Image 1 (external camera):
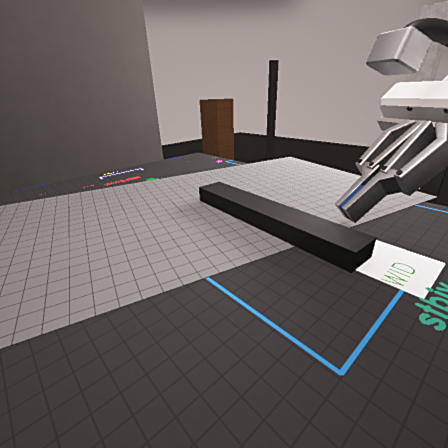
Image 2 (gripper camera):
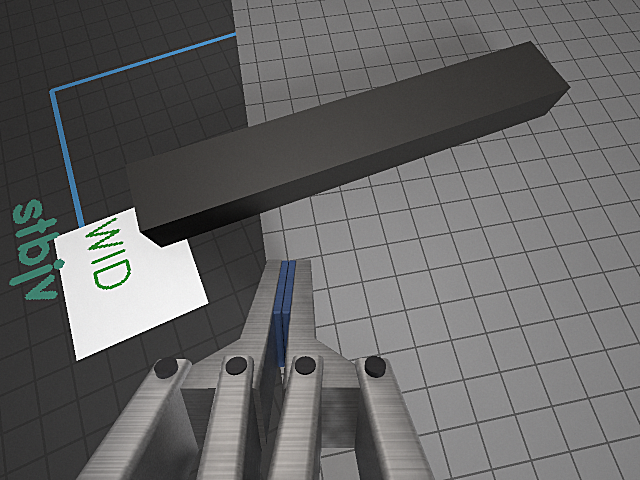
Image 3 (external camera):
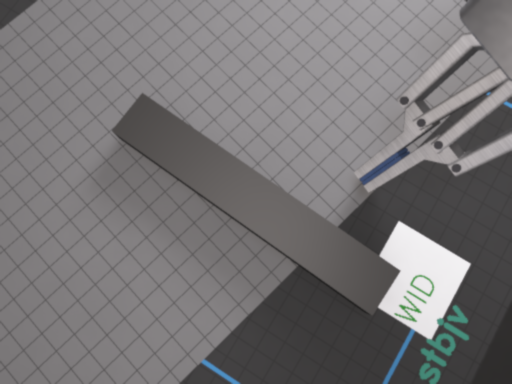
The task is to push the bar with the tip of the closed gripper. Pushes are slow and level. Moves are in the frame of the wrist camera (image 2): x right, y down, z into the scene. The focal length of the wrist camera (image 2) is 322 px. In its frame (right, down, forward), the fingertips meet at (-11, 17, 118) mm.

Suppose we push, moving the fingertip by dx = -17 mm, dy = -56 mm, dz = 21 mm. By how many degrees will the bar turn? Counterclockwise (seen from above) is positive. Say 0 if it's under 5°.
-17
